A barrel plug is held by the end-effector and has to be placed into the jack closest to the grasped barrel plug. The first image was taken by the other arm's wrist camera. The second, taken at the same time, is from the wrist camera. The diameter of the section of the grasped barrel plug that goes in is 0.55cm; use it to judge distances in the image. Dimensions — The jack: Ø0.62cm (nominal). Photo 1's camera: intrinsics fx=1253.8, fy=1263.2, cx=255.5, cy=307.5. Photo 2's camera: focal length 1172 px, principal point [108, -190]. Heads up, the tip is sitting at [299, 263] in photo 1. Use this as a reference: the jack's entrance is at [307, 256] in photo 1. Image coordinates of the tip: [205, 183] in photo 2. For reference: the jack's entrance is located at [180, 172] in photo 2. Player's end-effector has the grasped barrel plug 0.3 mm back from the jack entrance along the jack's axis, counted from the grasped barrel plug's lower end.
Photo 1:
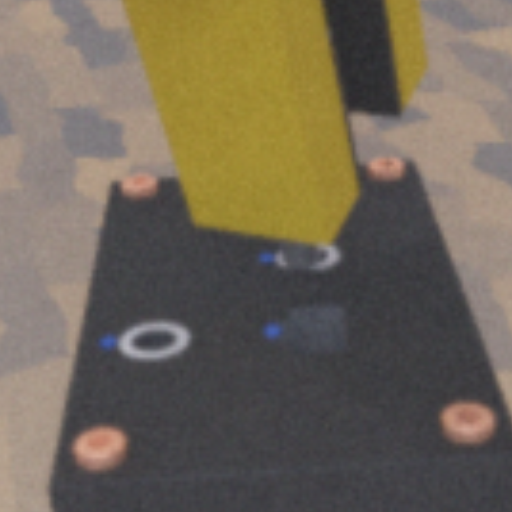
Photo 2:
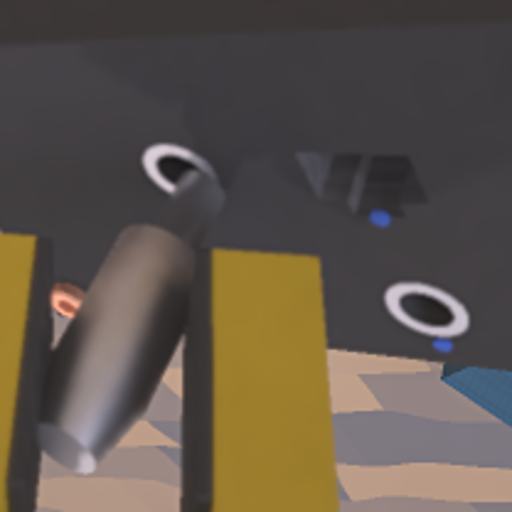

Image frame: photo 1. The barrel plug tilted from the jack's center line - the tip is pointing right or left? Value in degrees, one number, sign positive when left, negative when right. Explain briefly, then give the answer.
Tip at [299, 263]
10 mm back along its center line: [301, 196]
If it were straight, that would be at [295, 198]
The difference has a component of 5.3 px right
At about 7.15 px/mm, that's 5.3 / 7.15 = 0.7 mm
Its back end leans asin(0.7 / 10) = 4° that way, so its tip points left
Final answer: +4
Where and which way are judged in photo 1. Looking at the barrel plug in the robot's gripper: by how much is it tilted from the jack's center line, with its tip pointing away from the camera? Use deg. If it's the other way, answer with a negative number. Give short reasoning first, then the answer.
If it were straight, the barrel plug would be seen about 64° from end-on
It's seen about 67° from end-on
Its back end leans 67 - 64 = 3° away from the camera, so its tip points towards the camera
Final answer: -3
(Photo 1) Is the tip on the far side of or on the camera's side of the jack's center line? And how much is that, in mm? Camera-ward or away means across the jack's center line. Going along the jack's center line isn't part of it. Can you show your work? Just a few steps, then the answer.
Photo 1: tip at [299, 263], jack at [307, 256]
Photo 2: tip at [205, 183], jack at [180, 172]
Let g be the gap along the axis, d the offset away from photo 1's camera, and s the offset to the right in photo 1
s ≈ -1.2 mm
In photo 1 it looks -0.9 mm out along the axis: 0.9 g + 0.43 d = -0.9
In photo 2 it looks 3.0 mm across the axis (right is positive): -0.8 d - 0.6 s = 3.0
Solving: g = 0.4 mm, d = -2.8 mm
Final answer: camera's side, 2.8 mm
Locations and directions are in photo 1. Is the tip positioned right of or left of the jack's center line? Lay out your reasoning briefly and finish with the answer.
Tip at [299, 263], jack at [307, 256]
Gap along the axis ≈ 0.3 mm
Pushed straight in, it lands at [299, 265]
Its miss has a component of 8.5 px left
Scale that way ≈ 6.92 px/mm
Offset = 8.5 / 6.92 = 1.2 mm
Final answer: left
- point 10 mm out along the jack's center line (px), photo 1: [304, 192]
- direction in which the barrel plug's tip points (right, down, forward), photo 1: [-0.01, 0.91, 0.42]
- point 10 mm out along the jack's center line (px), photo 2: [148, 246]
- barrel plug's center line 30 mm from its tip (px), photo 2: [77, 420]
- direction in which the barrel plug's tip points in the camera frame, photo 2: [0.46, -0.51, 0.72]
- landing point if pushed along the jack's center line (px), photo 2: [206, 181]
